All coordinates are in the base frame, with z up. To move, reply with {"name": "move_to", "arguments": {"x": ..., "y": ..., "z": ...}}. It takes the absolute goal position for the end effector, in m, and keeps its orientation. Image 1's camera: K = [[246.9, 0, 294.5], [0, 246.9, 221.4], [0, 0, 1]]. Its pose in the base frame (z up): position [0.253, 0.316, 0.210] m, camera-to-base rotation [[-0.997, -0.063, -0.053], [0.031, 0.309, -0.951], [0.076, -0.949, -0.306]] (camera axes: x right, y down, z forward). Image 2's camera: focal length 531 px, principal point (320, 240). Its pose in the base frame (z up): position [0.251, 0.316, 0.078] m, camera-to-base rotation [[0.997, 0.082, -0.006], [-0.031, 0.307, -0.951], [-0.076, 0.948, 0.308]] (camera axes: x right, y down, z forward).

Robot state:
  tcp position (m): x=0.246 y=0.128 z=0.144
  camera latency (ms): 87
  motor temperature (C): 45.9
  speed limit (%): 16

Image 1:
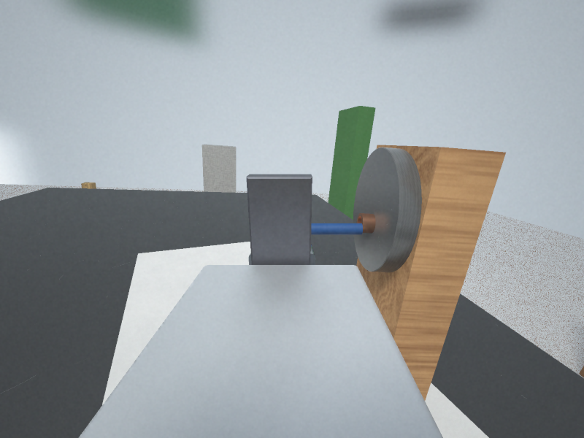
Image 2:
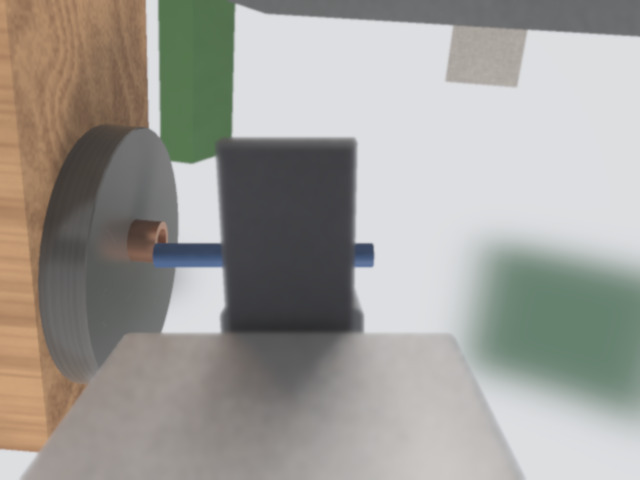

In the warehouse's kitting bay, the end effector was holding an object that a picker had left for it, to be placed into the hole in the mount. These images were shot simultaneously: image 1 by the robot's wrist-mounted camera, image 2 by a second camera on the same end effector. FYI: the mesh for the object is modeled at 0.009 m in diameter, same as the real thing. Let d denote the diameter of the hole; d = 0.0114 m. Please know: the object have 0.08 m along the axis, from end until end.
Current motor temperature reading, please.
45.9 C
